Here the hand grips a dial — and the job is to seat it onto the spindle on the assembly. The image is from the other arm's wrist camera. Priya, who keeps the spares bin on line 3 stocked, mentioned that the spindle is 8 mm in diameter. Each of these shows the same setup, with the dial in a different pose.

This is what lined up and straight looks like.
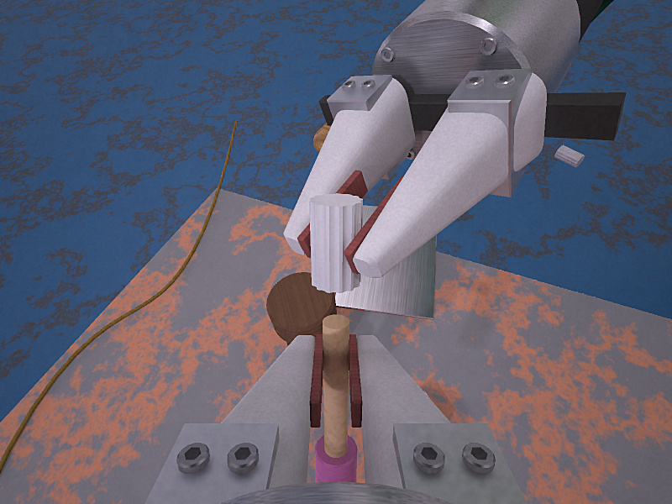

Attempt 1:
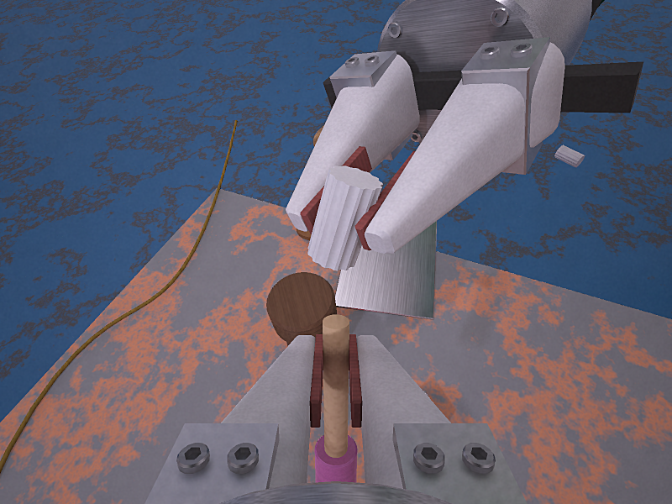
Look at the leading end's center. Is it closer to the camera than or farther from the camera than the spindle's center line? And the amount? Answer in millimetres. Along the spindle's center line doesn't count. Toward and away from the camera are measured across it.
farther, 1 mm

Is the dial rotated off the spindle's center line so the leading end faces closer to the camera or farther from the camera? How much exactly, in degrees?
farther, 10 degrees

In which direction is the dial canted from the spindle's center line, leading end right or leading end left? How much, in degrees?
left, 15 degrees
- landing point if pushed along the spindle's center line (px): (332, 319)

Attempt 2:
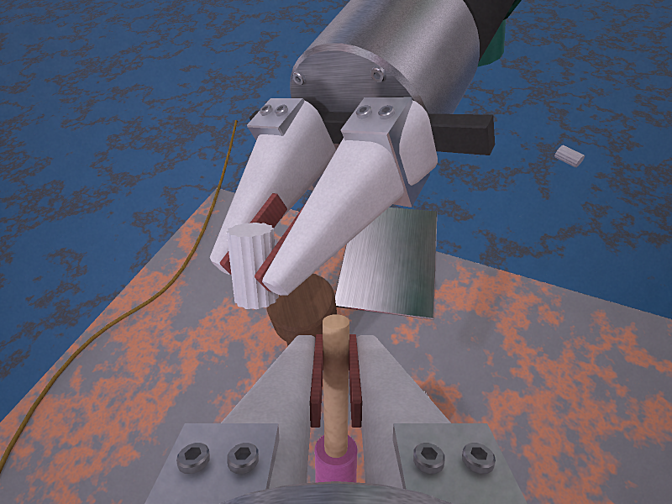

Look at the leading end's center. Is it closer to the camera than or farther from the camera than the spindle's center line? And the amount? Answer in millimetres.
farther, 16 mm

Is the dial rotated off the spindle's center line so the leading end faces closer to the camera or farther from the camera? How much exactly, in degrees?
0 degrees

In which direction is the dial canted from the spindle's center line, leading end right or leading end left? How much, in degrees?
0 degrees
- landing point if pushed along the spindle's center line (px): (256, 300)

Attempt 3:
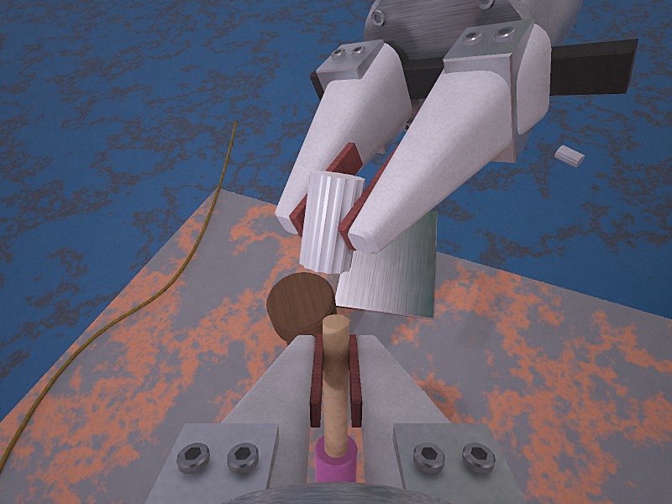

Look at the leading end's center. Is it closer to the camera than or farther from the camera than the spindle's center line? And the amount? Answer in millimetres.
closer, 4 mm

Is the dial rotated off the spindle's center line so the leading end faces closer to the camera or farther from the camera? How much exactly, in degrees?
closer, 5 degrees

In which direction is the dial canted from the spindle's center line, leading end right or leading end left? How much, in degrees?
left, 8 degrees
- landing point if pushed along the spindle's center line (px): (325, 328)

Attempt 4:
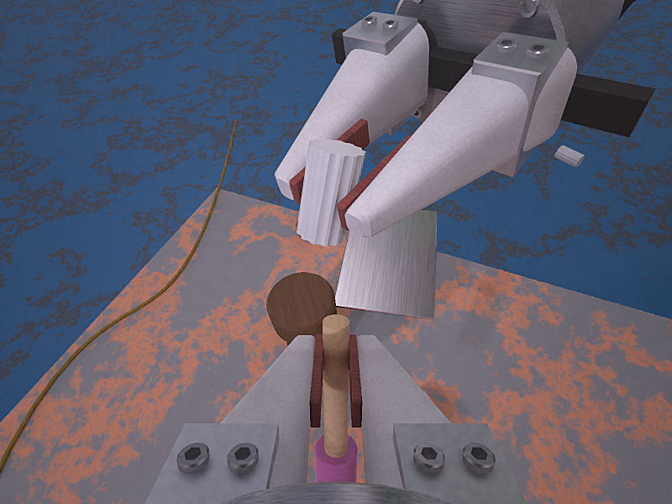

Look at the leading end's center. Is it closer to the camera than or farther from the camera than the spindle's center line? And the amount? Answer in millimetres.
farther, 1 mm

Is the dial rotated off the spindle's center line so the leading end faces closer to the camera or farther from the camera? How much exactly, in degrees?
farther, 8 degrees

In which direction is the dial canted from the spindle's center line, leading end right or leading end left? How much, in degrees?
left, 10 degrees
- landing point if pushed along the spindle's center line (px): (323, 319)
